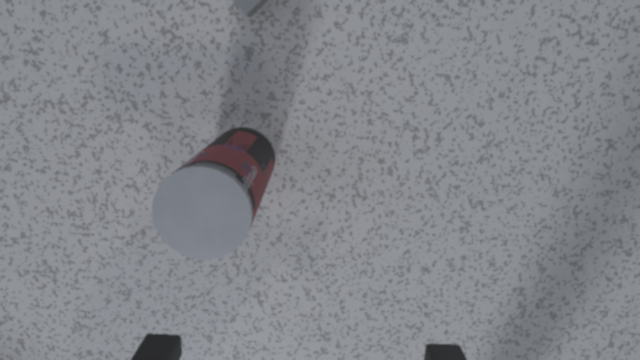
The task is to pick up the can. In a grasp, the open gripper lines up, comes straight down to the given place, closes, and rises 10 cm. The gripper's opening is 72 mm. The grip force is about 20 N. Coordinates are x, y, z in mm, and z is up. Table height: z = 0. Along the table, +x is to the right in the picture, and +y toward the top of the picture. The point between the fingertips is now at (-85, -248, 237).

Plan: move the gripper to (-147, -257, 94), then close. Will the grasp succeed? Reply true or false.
true

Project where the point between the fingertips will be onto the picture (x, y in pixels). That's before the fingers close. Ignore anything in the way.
(213, 210)
